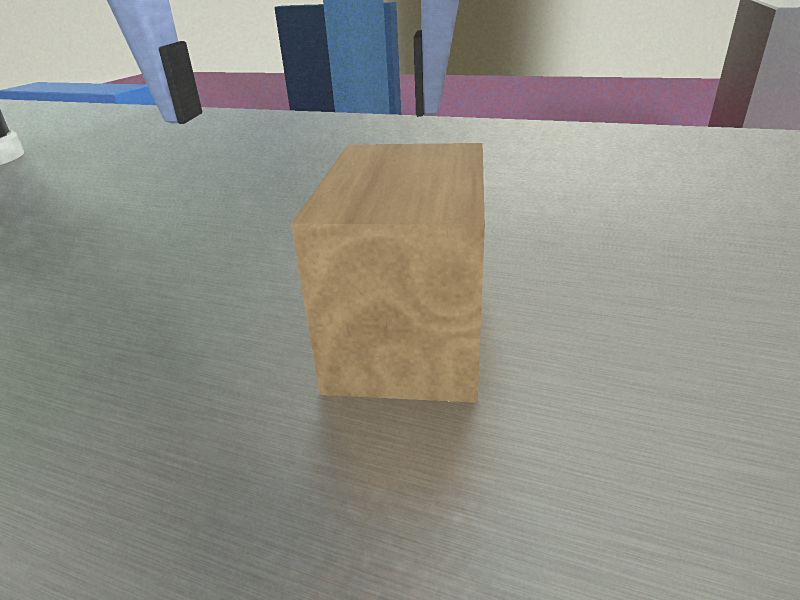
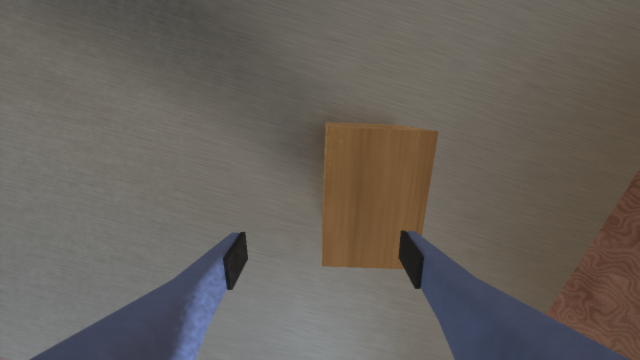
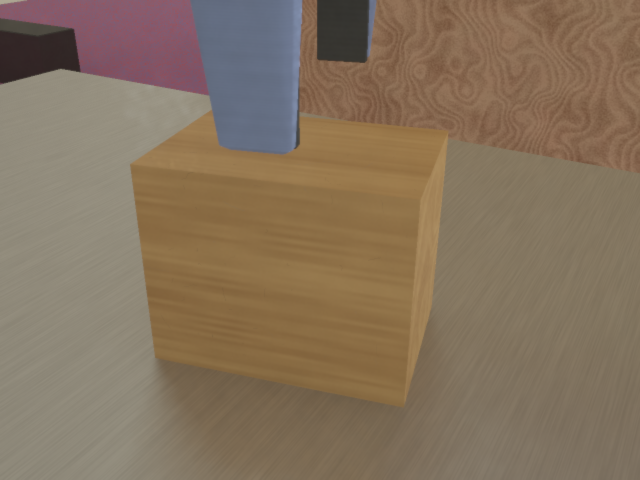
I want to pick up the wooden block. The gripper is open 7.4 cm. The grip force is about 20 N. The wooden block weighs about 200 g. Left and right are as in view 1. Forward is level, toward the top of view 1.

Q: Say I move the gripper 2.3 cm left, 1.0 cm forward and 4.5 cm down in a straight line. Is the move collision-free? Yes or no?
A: No
